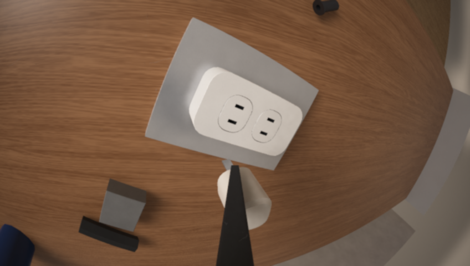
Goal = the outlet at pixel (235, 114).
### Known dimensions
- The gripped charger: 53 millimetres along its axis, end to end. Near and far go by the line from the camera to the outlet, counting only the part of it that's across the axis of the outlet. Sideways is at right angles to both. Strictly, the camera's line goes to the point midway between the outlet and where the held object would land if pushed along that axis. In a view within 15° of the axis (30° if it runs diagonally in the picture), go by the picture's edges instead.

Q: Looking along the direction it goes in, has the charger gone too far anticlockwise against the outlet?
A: Yes
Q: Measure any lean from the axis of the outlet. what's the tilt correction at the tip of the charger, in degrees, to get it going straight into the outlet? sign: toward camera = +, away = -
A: -2.6°
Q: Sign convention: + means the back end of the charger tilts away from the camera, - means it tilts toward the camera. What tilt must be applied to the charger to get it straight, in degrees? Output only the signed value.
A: -2.6
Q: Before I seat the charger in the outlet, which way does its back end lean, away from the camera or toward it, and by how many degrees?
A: Away from the camera, by 2.6 degrees.
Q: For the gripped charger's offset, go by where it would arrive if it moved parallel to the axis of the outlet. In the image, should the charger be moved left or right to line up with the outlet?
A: Right
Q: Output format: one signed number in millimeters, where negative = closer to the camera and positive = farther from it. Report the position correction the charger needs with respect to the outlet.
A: -27.4
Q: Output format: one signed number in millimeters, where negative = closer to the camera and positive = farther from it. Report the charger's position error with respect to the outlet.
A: 27.4
